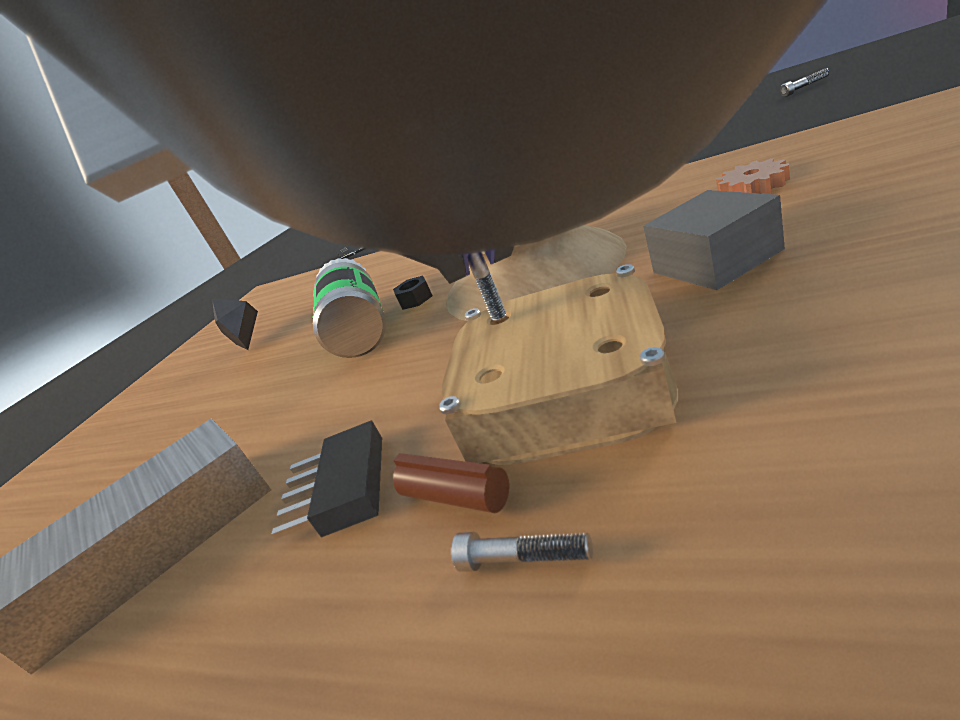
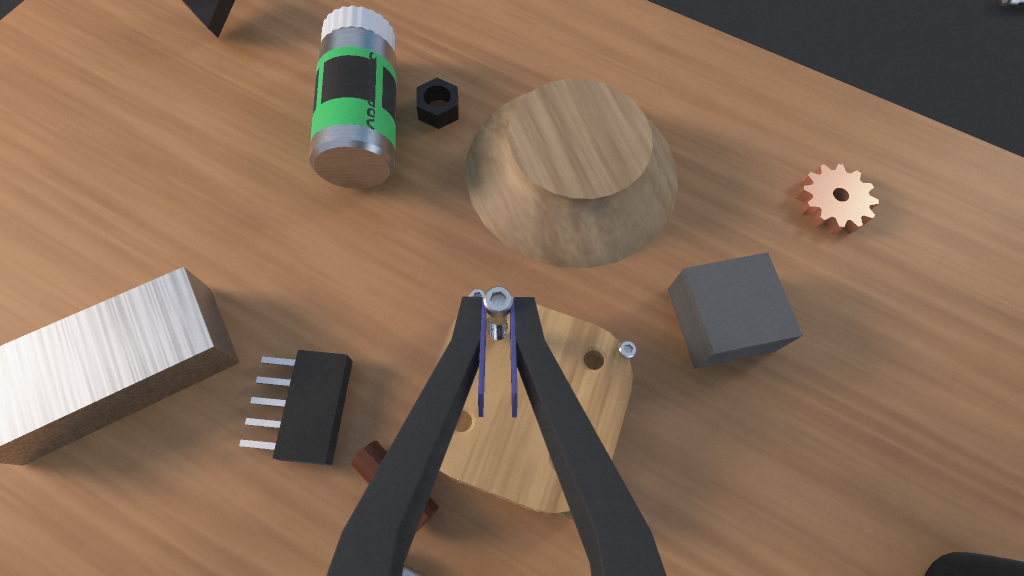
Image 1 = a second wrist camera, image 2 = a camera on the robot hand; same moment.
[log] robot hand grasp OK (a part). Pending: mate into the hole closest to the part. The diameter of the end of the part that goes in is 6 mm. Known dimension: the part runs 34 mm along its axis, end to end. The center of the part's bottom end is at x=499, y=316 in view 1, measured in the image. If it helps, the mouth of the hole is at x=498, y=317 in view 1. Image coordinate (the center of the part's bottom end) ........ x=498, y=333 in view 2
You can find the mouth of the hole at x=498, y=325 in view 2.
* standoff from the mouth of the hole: 2.2 mm
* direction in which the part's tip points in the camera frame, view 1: [0.37, 0.81, 0.45]
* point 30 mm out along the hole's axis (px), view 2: x=499, y=296
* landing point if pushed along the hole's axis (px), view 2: x=498, y=335
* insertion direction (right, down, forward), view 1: [0.35, 0.81, 0.47]
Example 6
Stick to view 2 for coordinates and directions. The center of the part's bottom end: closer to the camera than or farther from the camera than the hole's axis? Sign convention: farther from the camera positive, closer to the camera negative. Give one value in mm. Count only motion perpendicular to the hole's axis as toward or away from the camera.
-3.8
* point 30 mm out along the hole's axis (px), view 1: x=470, y=244
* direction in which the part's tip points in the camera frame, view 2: [-0.01, 0.39, 0.92]
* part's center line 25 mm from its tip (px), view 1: x=473, y=254
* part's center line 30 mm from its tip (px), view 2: x=498, y=303
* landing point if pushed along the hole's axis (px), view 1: x=501, y=321
